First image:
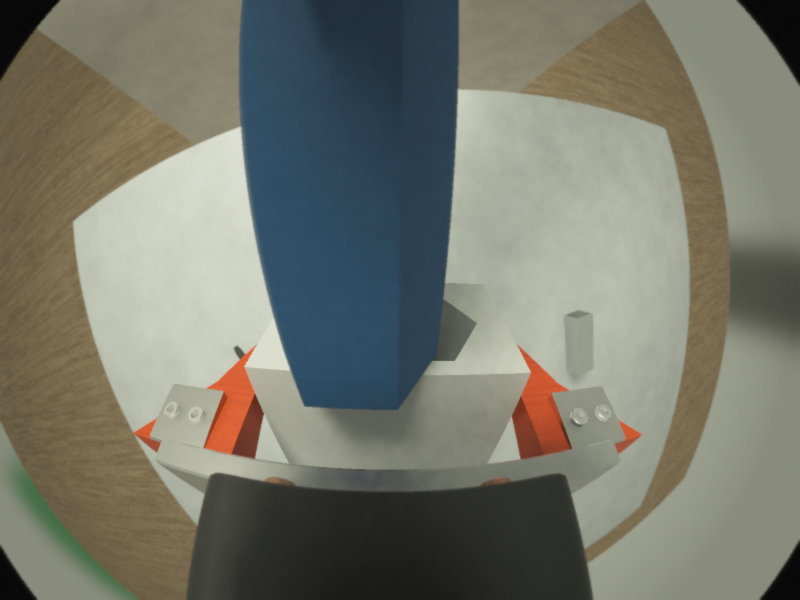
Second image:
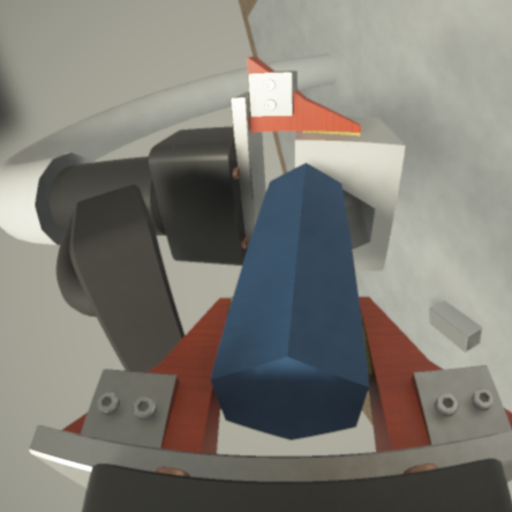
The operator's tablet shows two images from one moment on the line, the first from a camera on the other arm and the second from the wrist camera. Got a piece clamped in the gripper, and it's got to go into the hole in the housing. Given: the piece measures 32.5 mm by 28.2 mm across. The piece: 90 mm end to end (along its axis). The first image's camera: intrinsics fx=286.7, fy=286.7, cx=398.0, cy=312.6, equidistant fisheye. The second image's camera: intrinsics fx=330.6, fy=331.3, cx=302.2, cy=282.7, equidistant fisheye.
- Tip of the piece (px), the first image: [357, 354]
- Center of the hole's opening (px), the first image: [412, 322]
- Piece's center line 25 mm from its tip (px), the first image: [347, 235]
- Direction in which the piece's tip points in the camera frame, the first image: [-0.01, 0.83, 0.56]
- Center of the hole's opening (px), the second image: [339, 224]
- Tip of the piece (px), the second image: [305, 200]
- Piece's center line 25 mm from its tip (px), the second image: [302, 232]
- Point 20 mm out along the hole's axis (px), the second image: [344, 251]
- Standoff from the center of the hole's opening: 1.6 mm
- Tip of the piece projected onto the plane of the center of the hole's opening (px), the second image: [305, 198]
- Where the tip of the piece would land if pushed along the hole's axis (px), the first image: [358, 359]

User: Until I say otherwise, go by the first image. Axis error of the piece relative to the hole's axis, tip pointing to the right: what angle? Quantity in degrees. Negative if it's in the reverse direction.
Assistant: 1

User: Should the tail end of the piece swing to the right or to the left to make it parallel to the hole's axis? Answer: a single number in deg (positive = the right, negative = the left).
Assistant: 1

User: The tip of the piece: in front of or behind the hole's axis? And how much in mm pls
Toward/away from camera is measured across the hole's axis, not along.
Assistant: 14.5 mm in front

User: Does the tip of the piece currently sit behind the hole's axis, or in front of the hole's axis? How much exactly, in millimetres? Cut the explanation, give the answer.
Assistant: 14.5 mm in front

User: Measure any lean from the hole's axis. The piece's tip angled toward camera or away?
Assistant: away

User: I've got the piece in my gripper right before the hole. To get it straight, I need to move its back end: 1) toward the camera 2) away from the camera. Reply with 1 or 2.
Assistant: 2

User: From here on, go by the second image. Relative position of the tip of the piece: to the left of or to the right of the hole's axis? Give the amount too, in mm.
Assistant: 12.9 mm left

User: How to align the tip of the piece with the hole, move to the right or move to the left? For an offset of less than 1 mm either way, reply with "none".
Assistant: Right
